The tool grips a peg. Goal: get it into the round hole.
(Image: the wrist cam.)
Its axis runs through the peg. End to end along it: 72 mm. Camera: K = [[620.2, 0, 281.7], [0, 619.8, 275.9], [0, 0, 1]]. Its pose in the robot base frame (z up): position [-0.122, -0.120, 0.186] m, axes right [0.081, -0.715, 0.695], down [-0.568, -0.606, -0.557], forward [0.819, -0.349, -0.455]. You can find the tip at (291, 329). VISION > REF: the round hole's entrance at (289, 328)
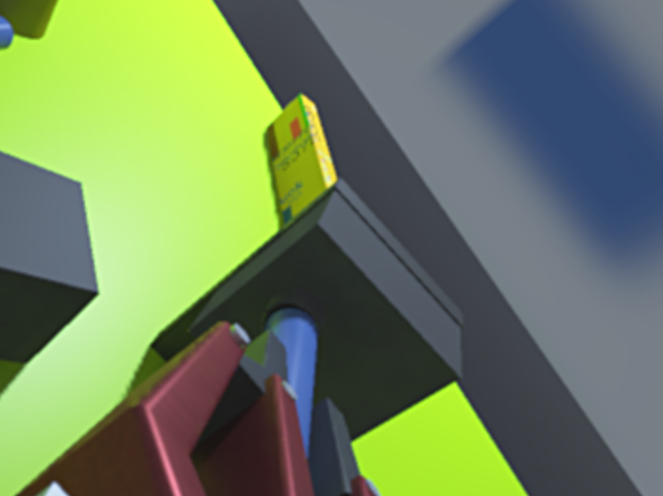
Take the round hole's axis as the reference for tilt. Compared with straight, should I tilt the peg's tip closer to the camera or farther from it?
Closer to the camera.
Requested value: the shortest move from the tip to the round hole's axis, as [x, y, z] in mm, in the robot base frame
[-0.1, -0.3, -2.1]
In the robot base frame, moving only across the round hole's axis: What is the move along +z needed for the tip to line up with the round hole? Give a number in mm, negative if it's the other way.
-2.1
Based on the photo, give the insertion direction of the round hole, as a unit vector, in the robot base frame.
[0.98, -0.21, 0.00]
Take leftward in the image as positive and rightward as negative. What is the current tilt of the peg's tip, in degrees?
7°
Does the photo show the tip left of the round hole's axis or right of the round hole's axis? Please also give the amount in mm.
right, 0.7 mm
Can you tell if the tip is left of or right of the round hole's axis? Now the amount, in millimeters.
right, 0.7 mm
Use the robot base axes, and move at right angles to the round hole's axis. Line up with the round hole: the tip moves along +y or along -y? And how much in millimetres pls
-y, 0.3 mm
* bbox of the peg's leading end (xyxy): [272, 311, 311, 346]
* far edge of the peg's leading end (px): (284, 345)
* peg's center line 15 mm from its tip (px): (287, 352)
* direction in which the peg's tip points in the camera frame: [0.09, -0.39, 0.92]
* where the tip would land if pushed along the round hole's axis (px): (293, 324)
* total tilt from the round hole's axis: 9°
